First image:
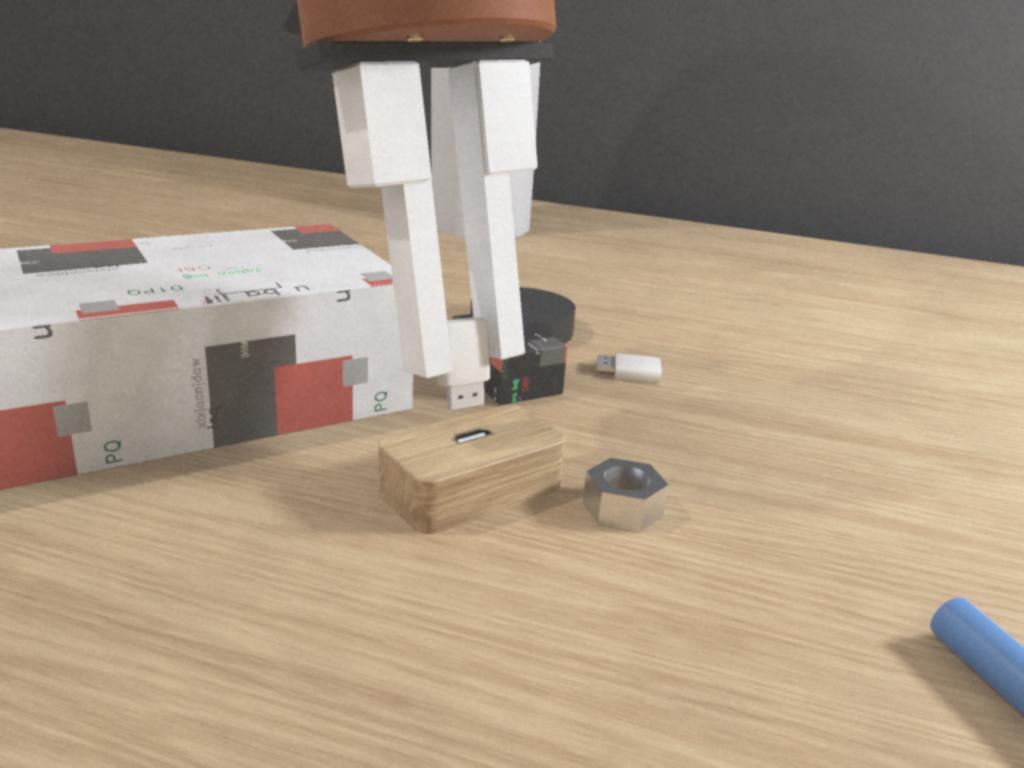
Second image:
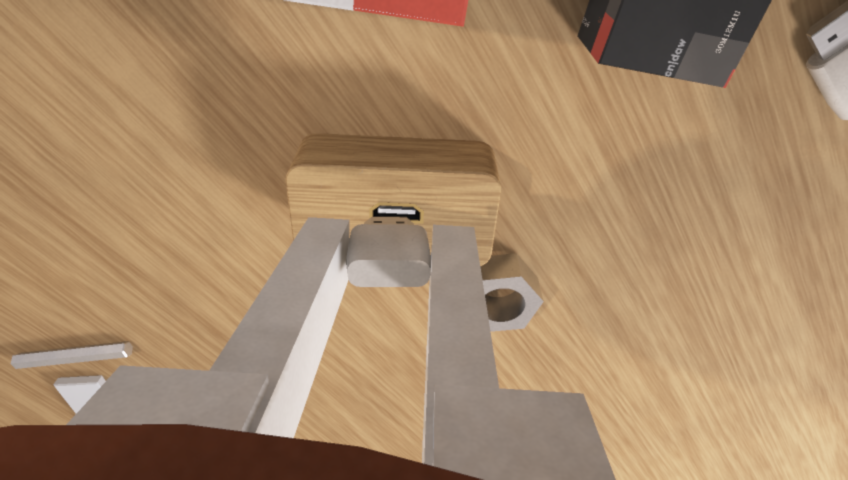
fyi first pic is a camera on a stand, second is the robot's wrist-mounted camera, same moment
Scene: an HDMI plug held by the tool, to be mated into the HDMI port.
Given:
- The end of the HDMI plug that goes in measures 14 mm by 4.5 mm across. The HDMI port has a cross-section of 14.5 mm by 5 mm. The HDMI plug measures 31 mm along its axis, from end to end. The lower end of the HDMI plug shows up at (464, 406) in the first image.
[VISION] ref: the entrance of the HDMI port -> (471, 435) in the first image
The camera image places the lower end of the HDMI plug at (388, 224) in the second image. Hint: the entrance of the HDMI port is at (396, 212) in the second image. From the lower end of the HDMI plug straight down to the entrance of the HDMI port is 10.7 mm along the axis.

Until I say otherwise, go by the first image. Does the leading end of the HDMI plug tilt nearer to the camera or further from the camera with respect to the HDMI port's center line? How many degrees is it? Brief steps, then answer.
If it were straight, the HDMI plug would be seen about 64° from end-on
It's seen about 77° from end-on
Its rear end leans 77 - 64 = 13° further from the camera, so its leading end points nearer to the camera
Answer: 13° nearer

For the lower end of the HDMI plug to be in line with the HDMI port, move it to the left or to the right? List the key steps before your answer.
Leading end at (464, 406), HDMI port at (471, 435)
Gap along the axis ≈ 10.7 mm
Pushed straight in, it lands at (463, 432)
Its miss has a component of 8.5 px to the left
Scale that way ≈ 2.74 px/mm
Offset = 8.5 / 2.74 = 3.1 mm
Answer: right
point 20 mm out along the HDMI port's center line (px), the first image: (474, 385)
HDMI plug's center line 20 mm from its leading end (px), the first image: (462, 351)
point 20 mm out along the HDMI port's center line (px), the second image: (392, 253)
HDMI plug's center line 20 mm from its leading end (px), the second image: (389, 253)
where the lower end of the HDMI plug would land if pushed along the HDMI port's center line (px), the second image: (391, 203)

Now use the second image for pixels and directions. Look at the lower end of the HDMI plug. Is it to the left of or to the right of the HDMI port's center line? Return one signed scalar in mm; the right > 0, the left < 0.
-1.8

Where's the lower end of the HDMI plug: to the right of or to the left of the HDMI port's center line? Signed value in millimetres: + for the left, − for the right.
1.8

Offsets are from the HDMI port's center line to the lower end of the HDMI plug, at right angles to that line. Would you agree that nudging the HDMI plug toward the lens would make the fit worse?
Yes

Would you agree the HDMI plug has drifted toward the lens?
Yes
